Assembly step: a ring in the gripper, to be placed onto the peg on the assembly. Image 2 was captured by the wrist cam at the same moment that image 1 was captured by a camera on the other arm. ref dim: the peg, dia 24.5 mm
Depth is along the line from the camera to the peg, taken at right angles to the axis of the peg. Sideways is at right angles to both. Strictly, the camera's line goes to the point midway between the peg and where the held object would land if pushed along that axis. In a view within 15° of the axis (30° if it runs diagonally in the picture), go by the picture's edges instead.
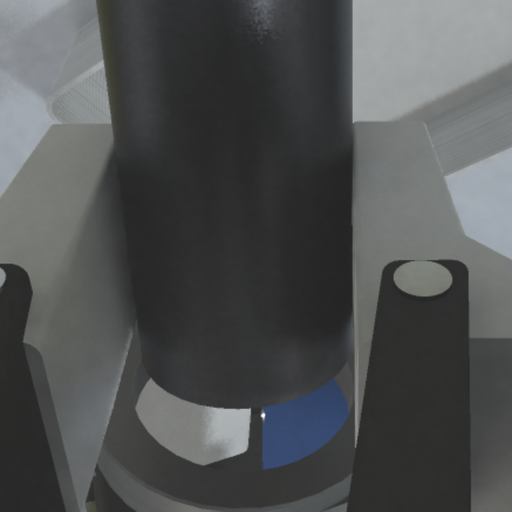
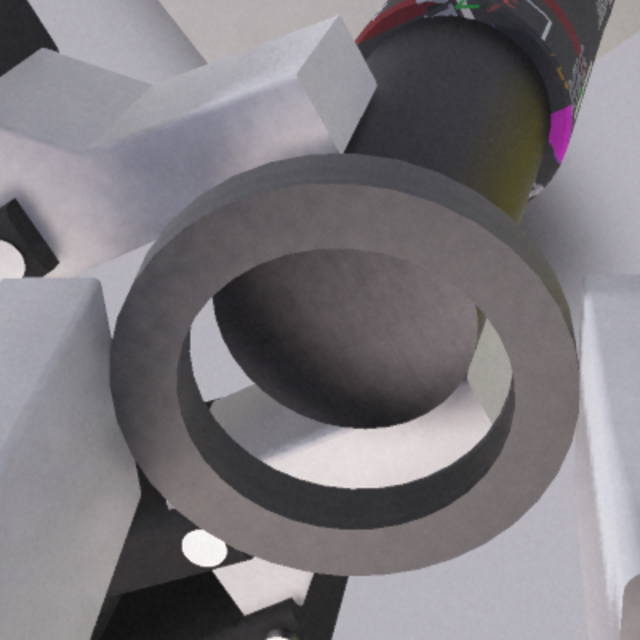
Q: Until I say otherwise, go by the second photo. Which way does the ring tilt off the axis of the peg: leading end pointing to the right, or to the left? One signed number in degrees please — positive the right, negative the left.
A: -9
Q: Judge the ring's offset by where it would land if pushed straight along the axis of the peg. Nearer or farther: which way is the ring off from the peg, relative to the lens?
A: Nearer
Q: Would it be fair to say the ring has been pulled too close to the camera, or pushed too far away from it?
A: pulled
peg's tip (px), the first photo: x=247, y=341
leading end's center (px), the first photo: x=244, y=382
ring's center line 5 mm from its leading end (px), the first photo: x=243, y=409
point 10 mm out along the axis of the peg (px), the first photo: x=252, y=409
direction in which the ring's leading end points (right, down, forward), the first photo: [0.09, -0.80, -0.59]
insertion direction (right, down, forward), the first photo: [-0.01, -0.88, -0.47]
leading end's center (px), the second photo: x=352, y=360
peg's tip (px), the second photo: x=343, y=315
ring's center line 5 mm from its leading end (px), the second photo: x=347, y=393
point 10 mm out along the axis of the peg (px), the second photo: x=312, y=372
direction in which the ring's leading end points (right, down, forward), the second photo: [-0.02, -0.55, 0.84]
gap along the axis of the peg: 8 mm
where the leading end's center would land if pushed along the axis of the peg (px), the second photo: x=375, y=315
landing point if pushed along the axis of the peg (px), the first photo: x=240, y=327
